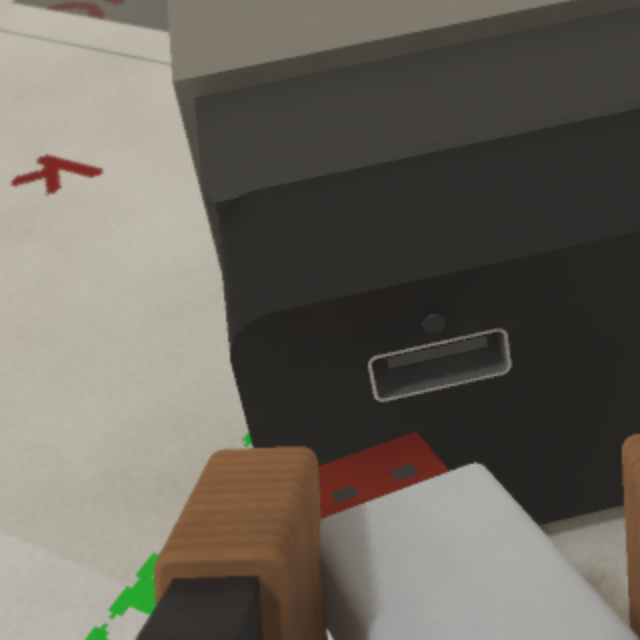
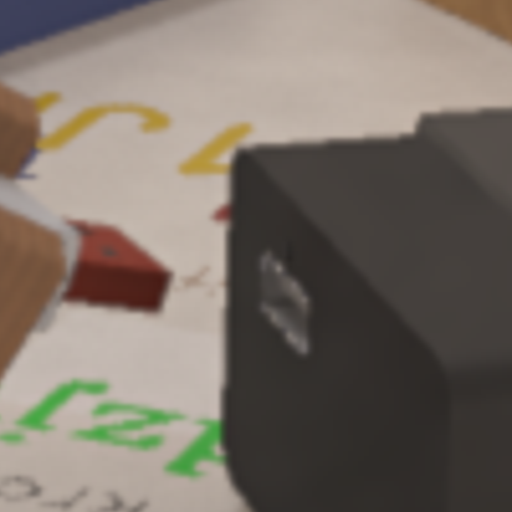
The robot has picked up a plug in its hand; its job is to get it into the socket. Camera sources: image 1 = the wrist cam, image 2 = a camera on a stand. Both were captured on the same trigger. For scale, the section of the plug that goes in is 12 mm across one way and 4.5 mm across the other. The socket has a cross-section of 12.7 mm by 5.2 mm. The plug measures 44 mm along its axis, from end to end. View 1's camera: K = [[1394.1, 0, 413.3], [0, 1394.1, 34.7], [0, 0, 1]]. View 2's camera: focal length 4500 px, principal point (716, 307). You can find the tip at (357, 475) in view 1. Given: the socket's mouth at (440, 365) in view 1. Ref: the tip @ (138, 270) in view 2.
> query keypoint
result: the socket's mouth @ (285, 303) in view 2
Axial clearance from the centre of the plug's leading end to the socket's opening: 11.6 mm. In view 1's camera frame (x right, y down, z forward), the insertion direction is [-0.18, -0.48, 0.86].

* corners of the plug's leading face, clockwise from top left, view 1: (286, 476), (416, 429), (425, 475), (296, 523)
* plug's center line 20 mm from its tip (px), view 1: (444, 600)
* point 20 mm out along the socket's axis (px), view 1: (488, 533)
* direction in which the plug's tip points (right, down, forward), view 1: [-0.36, -0.16, 0.92]
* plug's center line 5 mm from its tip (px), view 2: (94, 264)
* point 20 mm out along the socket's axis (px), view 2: (79, 320)
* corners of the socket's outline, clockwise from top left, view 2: (266, 254), (307, 301), (305, 353), (264, 305)
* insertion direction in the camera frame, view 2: [0.92, -0.08, 0.39]
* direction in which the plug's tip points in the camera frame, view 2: [0.74, 0.11, 0.66]
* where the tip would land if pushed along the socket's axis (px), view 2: (255, 261)
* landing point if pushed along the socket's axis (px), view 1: (339, 381)
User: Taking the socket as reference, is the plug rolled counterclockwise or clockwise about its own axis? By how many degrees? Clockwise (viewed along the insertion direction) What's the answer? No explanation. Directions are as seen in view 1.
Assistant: clockwise, 2°
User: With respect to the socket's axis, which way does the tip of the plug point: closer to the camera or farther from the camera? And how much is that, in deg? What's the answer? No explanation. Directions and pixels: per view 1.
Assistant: farther, 17°
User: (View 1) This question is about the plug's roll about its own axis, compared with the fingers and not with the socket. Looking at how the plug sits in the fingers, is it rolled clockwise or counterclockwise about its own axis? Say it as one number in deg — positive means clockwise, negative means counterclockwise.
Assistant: -7
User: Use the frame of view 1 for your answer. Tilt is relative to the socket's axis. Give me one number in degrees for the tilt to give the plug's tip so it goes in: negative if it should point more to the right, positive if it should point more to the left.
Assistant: -14°
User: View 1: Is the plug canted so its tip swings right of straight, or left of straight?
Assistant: Left
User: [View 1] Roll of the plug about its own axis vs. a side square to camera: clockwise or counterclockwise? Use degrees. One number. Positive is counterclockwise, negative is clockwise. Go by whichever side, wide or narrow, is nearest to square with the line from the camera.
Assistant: -21
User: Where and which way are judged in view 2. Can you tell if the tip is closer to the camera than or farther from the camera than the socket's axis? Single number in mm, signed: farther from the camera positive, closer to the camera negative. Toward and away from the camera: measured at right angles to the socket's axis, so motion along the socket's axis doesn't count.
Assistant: 8.6
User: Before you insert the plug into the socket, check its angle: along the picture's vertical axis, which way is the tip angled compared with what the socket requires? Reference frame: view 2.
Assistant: Down
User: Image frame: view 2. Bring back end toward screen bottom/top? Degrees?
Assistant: Toward screen bottom, 10°
